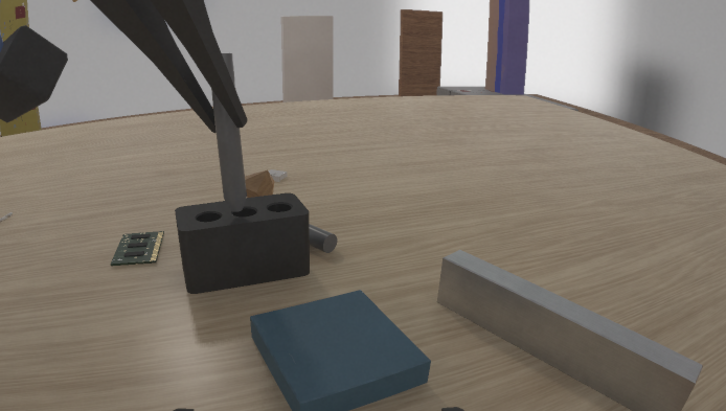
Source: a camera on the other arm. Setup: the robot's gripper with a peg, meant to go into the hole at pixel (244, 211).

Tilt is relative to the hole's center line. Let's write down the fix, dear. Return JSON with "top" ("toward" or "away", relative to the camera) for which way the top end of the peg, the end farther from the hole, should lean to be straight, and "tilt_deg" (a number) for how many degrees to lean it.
{"top": "toward", "tilt_deg": 8}
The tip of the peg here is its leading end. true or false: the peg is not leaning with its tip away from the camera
true
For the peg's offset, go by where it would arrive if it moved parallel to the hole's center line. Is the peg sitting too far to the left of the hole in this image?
Yes
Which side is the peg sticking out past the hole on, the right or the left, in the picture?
left
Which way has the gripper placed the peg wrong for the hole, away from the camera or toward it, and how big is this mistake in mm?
Toward the camera, 6.9 mm.
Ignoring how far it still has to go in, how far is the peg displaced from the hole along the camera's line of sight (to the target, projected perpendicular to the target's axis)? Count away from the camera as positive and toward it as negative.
-6.9 mm
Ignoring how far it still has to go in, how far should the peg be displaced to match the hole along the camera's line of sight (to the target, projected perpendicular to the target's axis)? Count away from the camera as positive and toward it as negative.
+6.9 mm
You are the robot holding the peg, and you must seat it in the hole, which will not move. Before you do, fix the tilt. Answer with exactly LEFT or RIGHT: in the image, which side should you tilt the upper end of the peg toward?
RIGHT
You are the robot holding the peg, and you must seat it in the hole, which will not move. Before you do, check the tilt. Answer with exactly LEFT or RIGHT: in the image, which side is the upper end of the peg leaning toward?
LEFT
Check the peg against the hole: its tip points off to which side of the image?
Right
